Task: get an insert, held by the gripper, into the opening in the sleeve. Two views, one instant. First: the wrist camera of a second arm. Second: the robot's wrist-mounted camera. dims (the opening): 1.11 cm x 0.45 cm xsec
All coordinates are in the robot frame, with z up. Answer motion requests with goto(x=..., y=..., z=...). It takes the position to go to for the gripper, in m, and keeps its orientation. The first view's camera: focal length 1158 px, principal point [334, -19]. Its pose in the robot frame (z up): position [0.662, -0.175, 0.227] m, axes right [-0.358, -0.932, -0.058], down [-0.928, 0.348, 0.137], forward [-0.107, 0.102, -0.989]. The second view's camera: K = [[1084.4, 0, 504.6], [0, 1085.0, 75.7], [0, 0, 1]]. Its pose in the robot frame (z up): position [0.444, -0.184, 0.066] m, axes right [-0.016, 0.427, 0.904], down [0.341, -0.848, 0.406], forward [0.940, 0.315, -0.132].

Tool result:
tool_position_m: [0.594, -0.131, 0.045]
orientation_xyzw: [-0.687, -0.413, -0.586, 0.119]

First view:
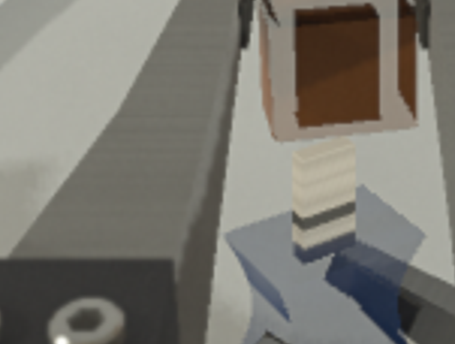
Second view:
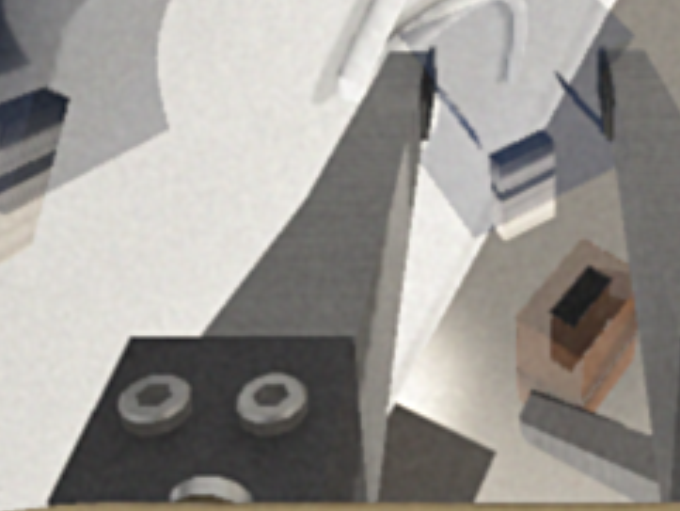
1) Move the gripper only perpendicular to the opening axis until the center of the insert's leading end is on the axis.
goto(x=0.591, y=-0.133, z=0.056)
